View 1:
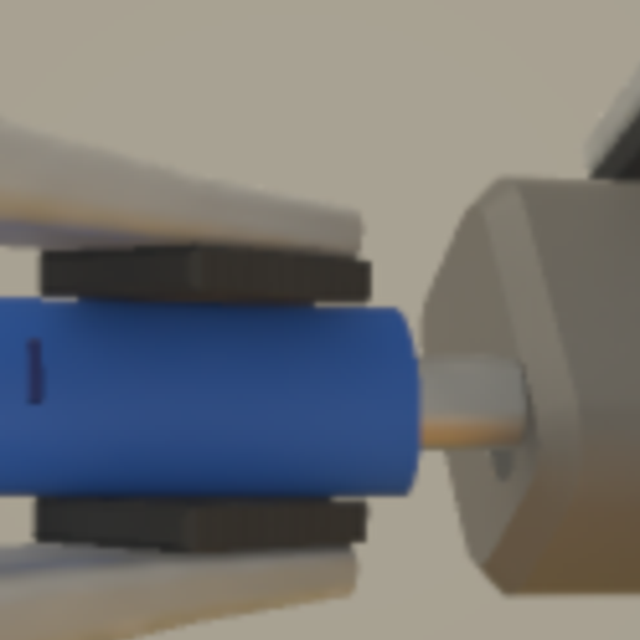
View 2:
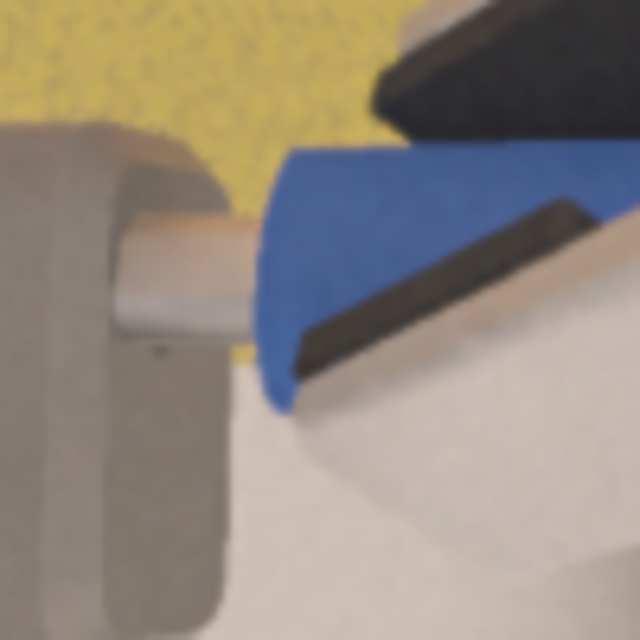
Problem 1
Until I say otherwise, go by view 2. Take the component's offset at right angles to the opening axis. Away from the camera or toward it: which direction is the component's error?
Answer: Toward the camera.
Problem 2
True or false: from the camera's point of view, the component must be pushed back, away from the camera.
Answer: True
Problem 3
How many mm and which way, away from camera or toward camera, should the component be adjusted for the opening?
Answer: 3.6 mm away from the camera.
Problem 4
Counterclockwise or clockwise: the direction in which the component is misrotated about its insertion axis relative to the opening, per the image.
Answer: clockwise
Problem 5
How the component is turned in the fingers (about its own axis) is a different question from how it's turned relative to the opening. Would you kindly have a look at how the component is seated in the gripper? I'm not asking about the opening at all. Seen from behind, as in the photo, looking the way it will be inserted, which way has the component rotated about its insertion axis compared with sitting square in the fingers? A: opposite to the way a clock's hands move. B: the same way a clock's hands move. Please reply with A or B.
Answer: A
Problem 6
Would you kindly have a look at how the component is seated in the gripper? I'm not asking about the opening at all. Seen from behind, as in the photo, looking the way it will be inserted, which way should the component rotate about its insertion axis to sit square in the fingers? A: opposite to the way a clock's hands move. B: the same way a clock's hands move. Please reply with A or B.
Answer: B
